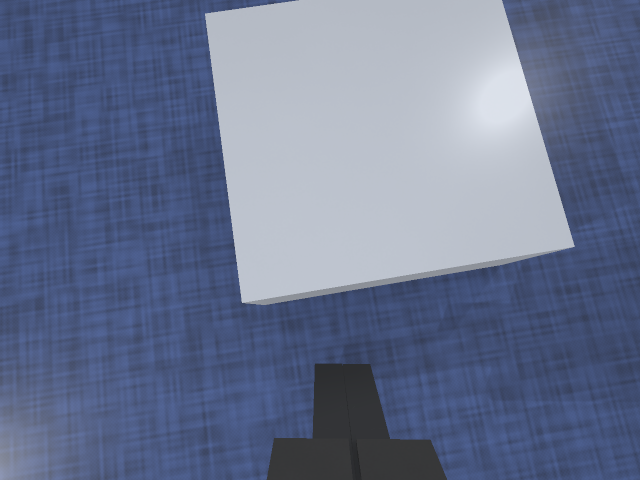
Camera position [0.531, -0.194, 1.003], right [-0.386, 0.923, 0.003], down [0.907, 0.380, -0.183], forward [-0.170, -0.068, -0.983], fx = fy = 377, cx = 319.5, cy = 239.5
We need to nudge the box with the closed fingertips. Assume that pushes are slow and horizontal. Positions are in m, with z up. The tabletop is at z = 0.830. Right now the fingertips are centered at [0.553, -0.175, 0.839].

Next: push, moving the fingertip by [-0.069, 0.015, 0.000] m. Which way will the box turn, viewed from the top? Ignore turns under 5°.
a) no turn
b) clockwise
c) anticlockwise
c
